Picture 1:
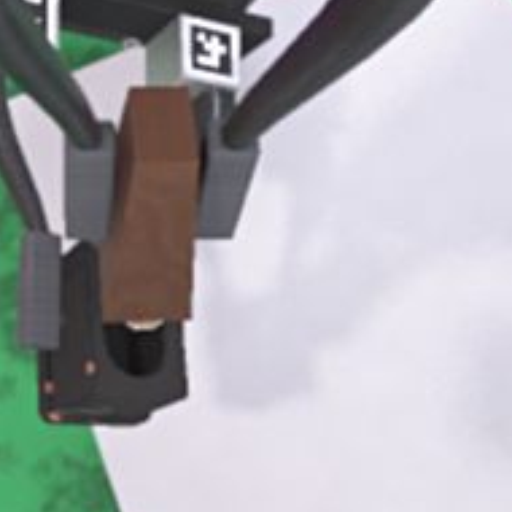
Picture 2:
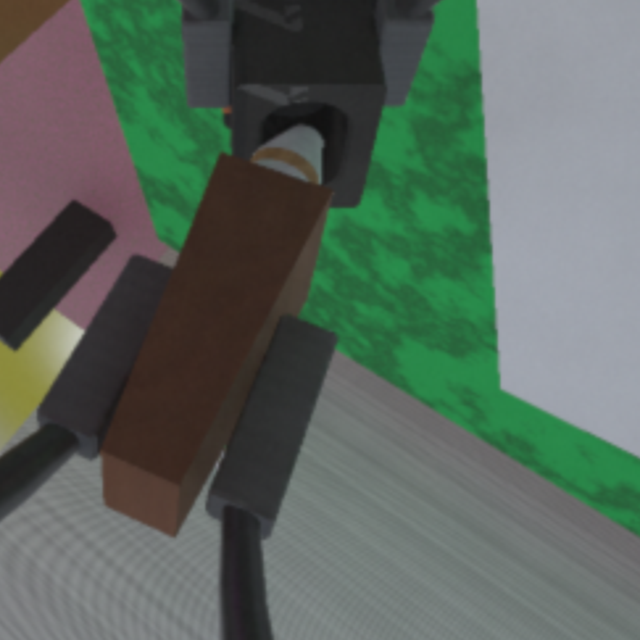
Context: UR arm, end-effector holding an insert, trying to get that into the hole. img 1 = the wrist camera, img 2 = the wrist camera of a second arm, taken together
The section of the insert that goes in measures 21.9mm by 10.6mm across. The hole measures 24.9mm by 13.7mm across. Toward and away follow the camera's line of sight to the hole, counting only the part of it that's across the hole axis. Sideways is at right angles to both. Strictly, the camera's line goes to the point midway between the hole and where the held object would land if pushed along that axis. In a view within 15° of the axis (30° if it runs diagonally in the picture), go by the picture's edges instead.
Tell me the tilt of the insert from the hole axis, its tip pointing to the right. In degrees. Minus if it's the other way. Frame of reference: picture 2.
21

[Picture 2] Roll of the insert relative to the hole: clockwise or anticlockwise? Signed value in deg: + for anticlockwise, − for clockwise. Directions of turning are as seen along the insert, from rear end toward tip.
-3

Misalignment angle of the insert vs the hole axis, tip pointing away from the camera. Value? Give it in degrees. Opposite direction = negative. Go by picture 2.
13

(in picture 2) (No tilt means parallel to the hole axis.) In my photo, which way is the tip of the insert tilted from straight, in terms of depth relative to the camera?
Away from the camera

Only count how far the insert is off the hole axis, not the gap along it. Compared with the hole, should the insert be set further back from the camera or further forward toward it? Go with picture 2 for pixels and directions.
Further back
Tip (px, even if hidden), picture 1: (136, 302)
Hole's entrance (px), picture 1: (134, 316)
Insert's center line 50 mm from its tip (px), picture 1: (157, 158)
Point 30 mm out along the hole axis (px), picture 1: (211, 269)
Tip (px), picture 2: (302, 151)
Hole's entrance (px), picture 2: (302, 152)
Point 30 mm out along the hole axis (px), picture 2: (317, 324)
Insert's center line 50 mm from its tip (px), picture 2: (173, 425)
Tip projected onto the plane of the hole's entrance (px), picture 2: (302, 143)
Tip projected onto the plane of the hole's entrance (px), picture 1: (132, 304)

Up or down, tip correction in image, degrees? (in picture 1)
Up 20°
